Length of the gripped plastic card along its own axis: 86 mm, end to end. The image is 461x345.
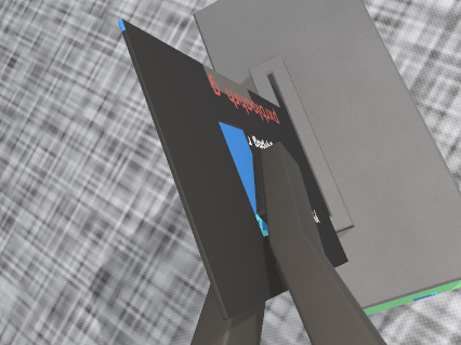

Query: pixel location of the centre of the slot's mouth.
[296, 141]
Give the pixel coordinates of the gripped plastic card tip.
[312, 182]
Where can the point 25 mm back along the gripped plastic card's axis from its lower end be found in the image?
[287, 177]
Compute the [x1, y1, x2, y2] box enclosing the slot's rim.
[266, 73, 329, 215]
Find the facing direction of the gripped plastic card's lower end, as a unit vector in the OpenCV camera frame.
[0.50, 0.06, 0.86]
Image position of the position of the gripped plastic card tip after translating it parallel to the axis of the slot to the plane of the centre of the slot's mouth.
[313, 183]
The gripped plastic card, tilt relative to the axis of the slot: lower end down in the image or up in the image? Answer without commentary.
up
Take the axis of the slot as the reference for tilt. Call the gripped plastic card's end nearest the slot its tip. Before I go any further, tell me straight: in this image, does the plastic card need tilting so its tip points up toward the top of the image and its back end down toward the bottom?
No
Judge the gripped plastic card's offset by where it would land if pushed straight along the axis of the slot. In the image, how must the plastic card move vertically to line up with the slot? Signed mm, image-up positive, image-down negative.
+15.1 mm
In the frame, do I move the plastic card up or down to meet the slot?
up
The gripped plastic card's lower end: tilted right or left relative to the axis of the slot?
right
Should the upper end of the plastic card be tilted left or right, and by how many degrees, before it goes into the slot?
Right, 8.0 degrees
